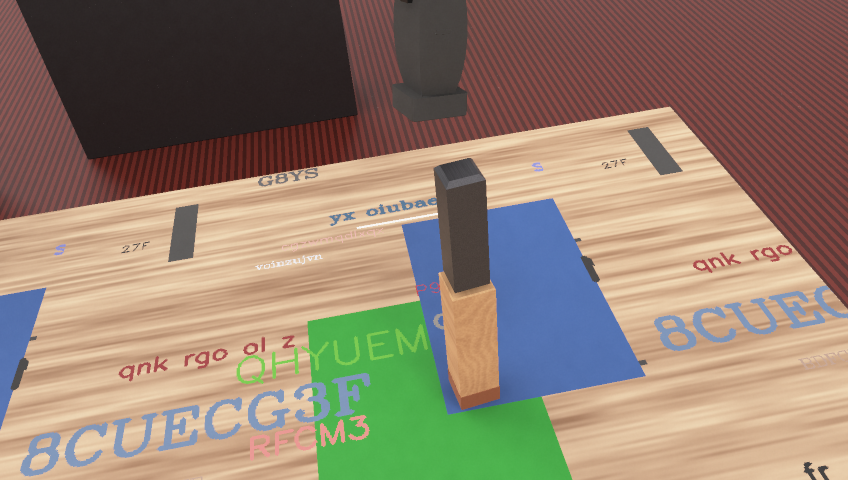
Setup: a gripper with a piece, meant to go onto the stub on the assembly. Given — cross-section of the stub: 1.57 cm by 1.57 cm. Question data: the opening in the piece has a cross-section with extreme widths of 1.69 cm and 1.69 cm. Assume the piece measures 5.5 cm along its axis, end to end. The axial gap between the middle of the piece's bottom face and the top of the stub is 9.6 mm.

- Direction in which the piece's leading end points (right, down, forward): [0.00, 0.89, 0.46]
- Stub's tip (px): (459,169)
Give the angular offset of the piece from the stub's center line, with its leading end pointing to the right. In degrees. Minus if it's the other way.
-5
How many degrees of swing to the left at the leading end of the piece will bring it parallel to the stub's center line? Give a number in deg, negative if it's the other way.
-5
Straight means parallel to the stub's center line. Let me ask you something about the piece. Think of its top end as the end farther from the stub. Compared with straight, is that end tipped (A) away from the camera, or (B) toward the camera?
A
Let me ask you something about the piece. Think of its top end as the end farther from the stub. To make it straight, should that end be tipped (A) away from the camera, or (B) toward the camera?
B
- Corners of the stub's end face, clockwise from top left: (439,164), (468,157), (478,173), (449,181)
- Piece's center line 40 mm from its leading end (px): (429,6)
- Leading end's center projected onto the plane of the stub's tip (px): (431,131)
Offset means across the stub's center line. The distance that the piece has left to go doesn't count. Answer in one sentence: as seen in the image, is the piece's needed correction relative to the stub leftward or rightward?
Its needed correction is rightward.
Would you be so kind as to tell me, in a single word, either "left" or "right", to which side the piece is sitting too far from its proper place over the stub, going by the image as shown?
left
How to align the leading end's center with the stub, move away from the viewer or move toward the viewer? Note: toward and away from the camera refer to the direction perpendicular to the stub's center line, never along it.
Toward
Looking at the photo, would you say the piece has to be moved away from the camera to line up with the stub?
No
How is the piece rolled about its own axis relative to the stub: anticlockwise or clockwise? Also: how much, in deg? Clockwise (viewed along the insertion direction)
Anticlockwise, 7 degrees
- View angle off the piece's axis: 73 degrees
